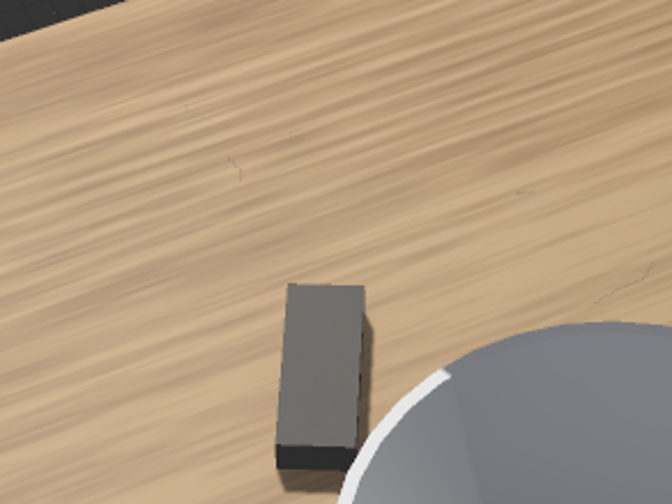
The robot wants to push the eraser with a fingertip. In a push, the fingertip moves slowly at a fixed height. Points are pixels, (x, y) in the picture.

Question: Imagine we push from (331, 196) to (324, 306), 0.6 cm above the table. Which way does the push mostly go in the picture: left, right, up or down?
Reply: down

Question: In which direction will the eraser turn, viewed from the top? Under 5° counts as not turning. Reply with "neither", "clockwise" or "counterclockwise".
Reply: neither
